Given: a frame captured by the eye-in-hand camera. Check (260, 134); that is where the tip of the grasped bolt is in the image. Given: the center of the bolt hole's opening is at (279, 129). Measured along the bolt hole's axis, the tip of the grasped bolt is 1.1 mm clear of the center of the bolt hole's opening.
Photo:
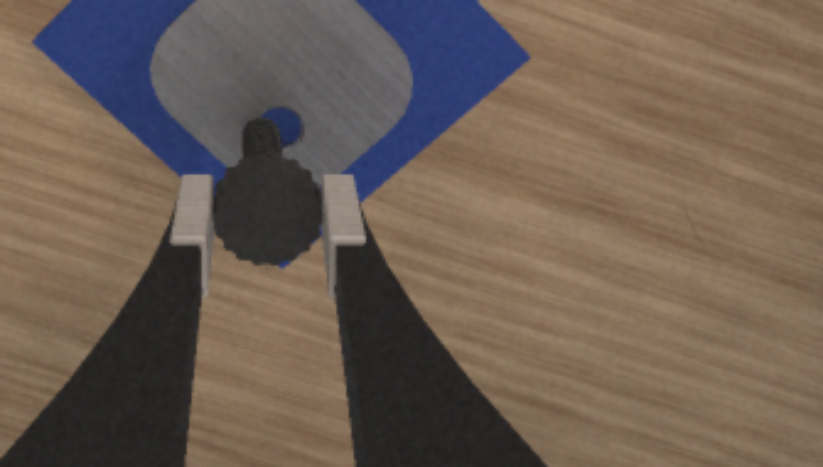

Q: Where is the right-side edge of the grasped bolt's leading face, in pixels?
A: (279, 133)
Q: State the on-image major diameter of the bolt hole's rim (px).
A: 44
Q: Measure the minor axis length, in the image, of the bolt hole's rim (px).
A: 41
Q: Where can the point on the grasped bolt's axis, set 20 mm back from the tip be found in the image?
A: (265, 184)
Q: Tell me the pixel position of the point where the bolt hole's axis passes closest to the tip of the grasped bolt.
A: (279, 131)
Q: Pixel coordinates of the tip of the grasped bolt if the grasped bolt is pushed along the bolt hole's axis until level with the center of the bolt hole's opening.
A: (260, 131)
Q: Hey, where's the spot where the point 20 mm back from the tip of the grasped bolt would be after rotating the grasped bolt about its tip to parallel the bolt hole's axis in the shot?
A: (260, 178)
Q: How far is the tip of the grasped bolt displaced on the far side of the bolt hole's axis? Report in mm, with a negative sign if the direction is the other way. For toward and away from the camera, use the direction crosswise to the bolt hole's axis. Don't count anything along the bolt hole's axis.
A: +0.5
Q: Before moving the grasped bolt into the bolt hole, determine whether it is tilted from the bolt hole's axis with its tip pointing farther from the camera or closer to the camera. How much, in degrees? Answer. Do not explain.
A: 4° closer
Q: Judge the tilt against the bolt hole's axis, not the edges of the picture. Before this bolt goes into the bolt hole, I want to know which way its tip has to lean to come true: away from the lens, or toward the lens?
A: Away from the lens
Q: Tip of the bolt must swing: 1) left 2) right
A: 2
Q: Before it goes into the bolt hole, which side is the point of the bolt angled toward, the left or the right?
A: It's angled toward the left.
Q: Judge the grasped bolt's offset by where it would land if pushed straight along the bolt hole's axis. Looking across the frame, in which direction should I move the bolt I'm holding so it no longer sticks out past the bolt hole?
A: To the right.
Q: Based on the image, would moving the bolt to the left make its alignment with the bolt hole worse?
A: Yes
